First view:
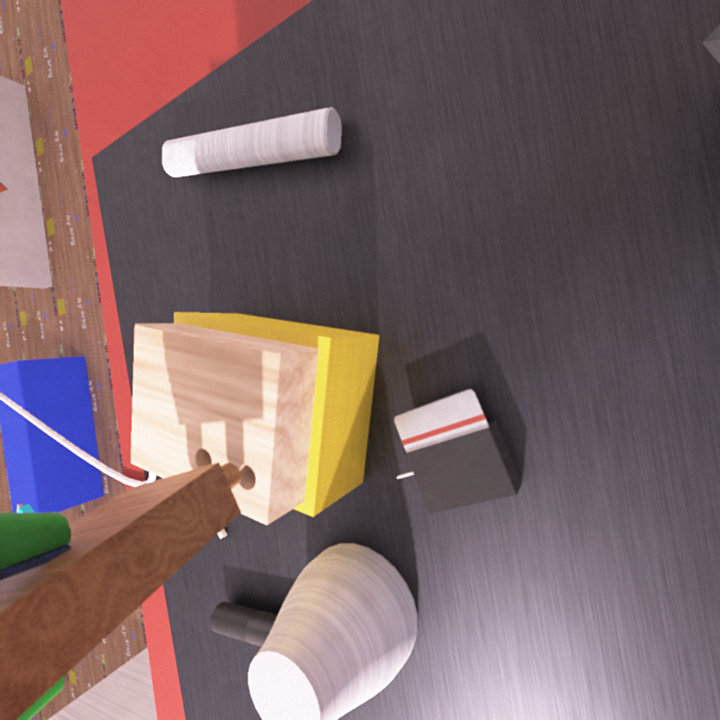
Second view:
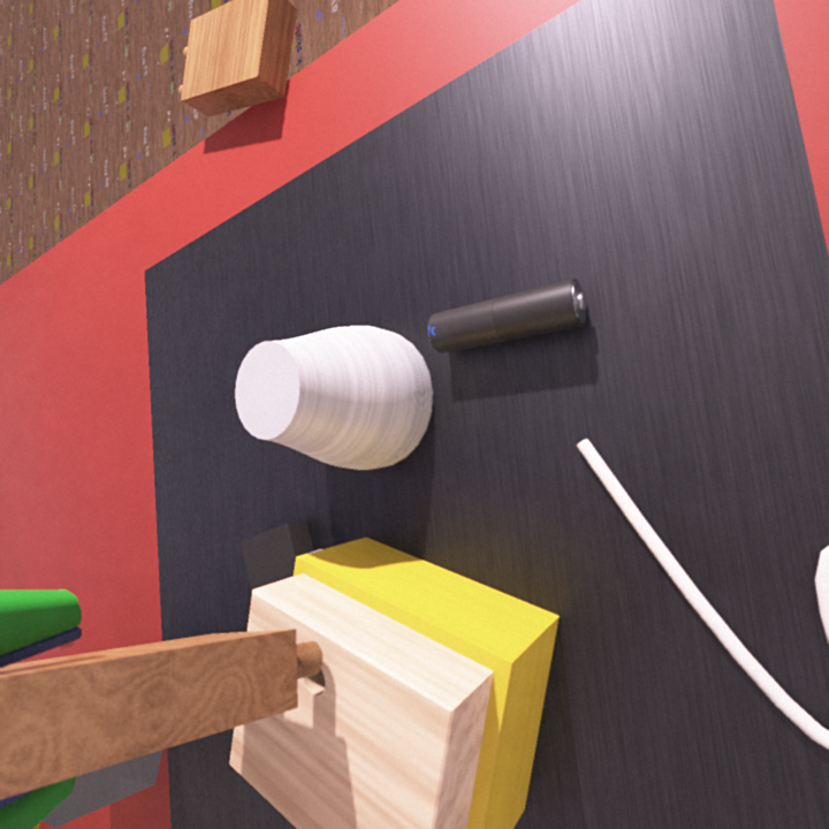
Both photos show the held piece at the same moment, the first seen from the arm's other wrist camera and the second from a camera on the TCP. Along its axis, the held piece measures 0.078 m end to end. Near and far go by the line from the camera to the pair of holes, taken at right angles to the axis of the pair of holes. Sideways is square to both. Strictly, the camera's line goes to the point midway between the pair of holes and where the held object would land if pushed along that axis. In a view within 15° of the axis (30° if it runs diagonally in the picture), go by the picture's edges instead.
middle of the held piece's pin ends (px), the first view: (210, 479)
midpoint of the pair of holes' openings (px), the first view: (224, 468)
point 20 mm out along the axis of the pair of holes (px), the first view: (172, 489)
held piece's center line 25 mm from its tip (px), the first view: (151, 522)
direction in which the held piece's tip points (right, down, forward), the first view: [0.35, -0.23, 0.91]
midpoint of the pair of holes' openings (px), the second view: (288, 661)
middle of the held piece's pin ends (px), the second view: (291, 657)
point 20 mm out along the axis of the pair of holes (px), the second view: (226, 693)
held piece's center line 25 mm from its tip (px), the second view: (202, 676)
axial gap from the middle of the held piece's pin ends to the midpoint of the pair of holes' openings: 2.6 mm
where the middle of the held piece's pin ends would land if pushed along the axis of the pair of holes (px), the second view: (299, 653)
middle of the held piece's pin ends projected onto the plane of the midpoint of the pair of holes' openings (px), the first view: (216, 476)
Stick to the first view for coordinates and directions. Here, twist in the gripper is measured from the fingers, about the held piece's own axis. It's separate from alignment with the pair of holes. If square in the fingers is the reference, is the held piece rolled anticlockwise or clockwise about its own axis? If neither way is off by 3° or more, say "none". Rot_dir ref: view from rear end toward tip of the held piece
anticlockwise
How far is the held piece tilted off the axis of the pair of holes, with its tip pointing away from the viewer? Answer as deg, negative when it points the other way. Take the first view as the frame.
+4
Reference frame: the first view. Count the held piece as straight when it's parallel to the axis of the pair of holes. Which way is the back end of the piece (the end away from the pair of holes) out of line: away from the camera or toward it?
Toward it
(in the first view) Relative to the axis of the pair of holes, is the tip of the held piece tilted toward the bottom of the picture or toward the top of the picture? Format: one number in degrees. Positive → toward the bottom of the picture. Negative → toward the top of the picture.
-11
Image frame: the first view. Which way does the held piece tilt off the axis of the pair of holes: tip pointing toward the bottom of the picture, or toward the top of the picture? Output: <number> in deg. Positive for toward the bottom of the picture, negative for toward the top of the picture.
-11
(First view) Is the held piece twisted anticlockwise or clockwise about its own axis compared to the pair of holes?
anticlockwise
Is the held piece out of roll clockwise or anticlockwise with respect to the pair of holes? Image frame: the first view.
anticlockwise
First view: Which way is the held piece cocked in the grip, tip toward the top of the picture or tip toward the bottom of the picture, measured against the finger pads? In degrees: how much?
11° up
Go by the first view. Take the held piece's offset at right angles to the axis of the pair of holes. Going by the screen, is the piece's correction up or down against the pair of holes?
The correction is up on the screen.
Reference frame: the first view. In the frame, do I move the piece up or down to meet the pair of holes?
up
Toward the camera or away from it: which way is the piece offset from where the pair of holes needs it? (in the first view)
Away
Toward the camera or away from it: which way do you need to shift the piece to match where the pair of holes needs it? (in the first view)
Toward
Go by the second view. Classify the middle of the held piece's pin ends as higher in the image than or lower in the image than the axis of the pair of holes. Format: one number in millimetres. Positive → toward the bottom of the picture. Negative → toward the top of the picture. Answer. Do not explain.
-0.7
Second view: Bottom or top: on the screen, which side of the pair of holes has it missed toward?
top
